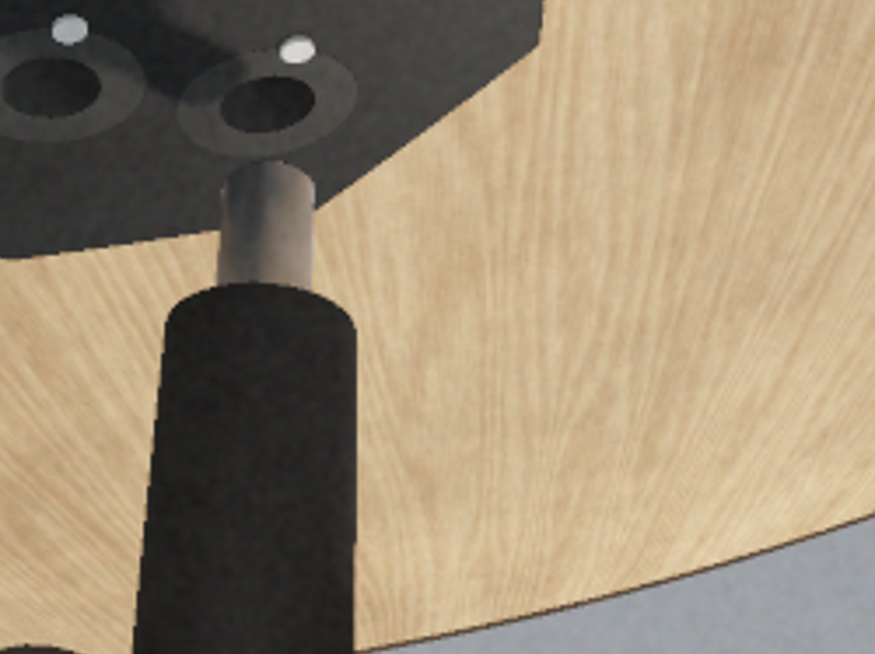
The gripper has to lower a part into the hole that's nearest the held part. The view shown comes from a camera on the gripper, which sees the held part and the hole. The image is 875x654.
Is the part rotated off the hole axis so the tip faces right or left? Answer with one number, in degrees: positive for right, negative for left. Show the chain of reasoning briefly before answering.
Tip at [269, 178]
20 mm back along its center line: [252, 479]
If it were straight, that would be at [325, 487]
The difference has a component of 68.7 px left
At about 19.2 px/mm, that's 68.7 / 19.2 = 3.6 mm
Its tail end leans asin(3.6 / 20) = 10° that way, so its tip points right
So: +10
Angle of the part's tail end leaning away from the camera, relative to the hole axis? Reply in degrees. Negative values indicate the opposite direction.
-6
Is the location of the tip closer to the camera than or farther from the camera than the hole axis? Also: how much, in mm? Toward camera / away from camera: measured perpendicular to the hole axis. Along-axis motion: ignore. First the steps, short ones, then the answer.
Tip at [269, 178], hole at [267, 104]
Gap along the axis ≈ 5.2 mm
Pushed straight in, it lands at [257, 110]
Its miss has a component of 3.6 px farther from the camera
Scale that way ≈ 9.06 px/mm
Offset = 3.6 / 9.06 = 0.4 mm
So: 0.4 mm farther
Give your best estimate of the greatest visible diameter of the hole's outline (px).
97
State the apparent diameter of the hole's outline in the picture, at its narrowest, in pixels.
55
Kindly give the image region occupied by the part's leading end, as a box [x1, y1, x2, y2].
[238, 159, 300, 197]
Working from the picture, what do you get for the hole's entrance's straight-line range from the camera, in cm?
8.2 cm
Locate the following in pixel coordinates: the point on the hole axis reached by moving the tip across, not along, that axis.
[279, 173]
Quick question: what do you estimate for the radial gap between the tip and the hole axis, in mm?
0.8
